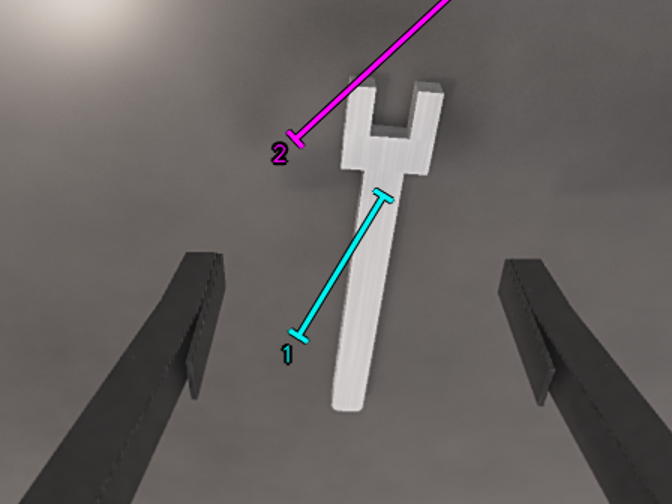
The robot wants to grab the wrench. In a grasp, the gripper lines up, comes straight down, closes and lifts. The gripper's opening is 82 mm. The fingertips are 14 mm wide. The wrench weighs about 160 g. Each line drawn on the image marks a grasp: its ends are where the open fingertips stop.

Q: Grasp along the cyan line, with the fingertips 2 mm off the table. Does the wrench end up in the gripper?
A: No.
